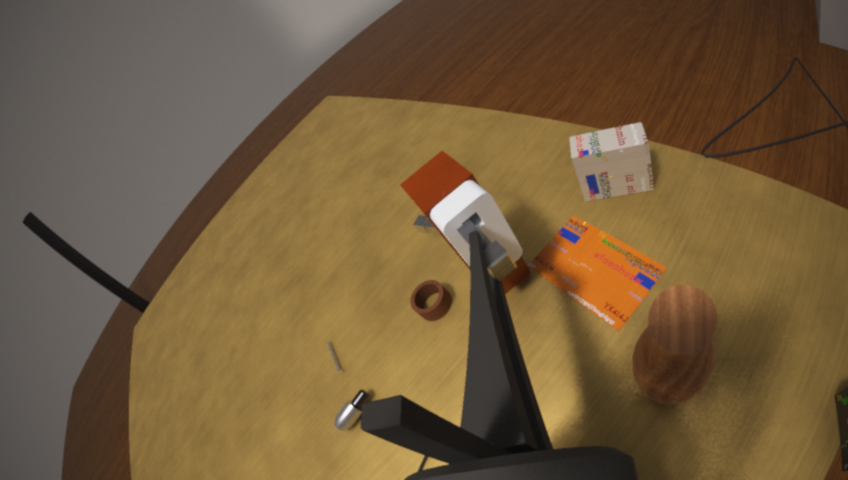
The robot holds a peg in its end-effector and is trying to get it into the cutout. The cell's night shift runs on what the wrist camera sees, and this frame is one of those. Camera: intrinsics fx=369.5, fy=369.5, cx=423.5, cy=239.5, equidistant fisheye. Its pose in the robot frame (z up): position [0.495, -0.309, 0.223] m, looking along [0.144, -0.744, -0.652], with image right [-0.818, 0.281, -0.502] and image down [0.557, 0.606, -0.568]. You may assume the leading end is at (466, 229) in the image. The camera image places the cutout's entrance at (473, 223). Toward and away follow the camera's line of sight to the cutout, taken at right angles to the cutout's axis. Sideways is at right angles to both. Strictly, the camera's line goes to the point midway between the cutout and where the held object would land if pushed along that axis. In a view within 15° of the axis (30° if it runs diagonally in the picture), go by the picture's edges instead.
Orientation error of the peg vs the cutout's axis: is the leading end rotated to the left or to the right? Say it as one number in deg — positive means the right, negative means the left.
0

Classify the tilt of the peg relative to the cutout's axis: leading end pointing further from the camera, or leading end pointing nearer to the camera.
further

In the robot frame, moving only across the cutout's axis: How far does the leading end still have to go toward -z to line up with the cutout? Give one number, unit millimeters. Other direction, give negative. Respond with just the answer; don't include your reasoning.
0

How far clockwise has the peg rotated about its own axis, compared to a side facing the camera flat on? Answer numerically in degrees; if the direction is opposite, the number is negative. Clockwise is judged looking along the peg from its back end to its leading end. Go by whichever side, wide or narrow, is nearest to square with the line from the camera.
5

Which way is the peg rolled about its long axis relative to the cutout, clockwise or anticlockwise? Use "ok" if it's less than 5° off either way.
ok

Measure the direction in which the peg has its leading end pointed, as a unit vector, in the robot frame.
[0.13, -0.99, -0.11]

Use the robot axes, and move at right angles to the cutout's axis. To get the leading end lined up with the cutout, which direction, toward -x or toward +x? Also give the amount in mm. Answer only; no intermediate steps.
-x, 5 mm

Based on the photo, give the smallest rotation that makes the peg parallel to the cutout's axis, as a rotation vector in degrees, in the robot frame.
[-6, -1, 1]

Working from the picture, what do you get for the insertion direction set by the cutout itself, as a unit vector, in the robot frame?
[0.14, -0.99, 0.00]

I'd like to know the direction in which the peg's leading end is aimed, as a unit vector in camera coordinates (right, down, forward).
[-0.32, -0.47, 0.82]

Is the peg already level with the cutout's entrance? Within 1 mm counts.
yes

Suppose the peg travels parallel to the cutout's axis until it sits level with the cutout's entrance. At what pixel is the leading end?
(466, 229)

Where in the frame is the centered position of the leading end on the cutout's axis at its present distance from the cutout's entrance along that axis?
(473, 224)
